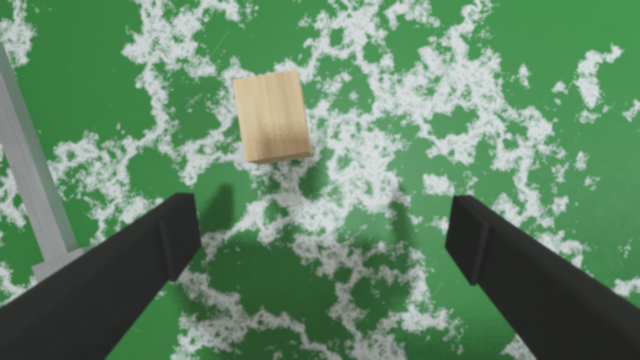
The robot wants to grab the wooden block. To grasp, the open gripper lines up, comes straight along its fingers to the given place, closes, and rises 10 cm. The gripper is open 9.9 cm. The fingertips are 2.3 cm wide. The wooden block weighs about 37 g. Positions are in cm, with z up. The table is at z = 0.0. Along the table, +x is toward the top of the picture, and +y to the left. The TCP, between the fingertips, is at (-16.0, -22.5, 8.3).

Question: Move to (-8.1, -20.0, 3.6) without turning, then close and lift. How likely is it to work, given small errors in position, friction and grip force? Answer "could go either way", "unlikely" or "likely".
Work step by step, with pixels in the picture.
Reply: Open fingertips: (190, 66) and (368, 66)
Their height above the table: 3.6 cm
Way in: clear.
The fingers overlap it by 0.5 cm from their tips.
Width at the pads: 3.5 cm
Once gripped, the pads press on it head-on.
Weight: about 37 g
Center of mass: (276, 122)
The pads can hold that.
Answer: likely
